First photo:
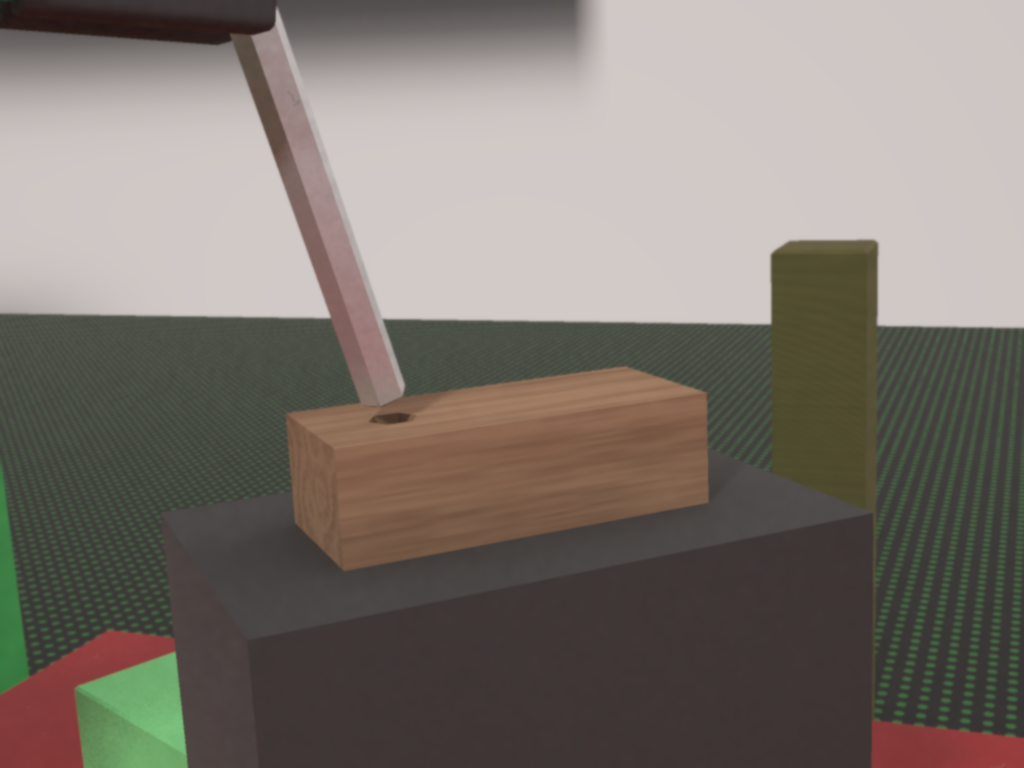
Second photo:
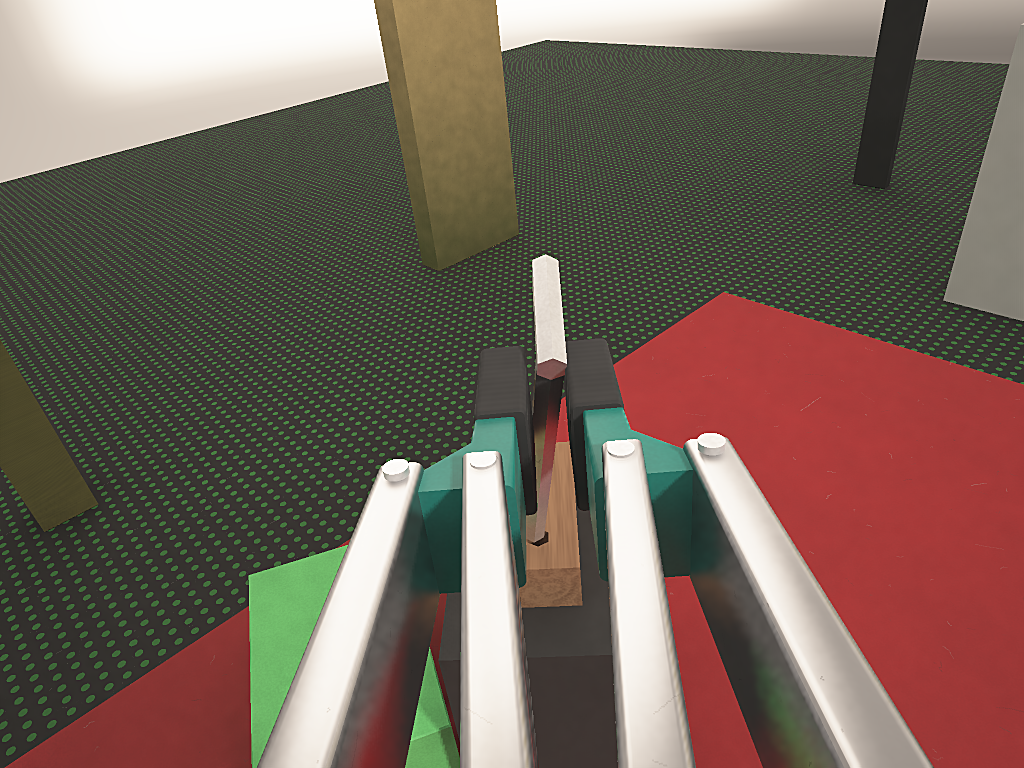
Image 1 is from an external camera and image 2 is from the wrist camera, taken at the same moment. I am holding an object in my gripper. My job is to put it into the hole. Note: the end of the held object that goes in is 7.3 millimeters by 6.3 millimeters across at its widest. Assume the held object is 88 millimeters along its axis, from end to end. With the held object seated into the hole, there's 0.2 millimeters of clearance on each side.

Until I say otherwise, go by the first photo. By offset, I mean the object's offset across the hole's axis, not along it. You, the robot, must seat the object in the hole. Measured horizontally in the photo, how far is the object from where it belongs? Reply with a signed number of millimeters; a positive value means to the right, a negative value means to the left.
-1.0 mm

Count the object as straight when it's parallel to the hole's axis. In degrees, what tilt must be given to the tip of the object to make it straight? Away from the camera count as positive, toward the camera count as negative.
-12°

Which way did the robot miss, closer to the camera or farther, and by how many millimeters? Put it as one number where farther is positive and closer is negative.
+0.9 mm

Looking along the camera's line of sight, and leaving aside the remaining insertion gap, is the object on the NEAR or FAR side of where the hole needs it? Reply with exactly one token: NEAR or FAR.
FAR

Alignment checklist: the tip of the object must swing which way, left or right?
left

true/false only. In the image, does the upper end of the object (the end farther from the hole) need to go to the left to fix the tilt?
false
